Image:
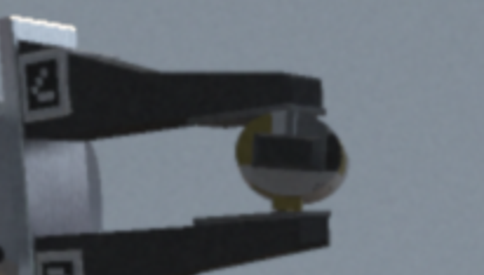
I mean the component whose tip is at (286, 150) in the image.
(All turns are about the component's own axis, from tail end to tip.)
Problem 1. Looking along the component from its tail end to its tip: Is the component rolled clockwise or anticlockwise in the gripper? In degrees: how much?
7° anticlockwise
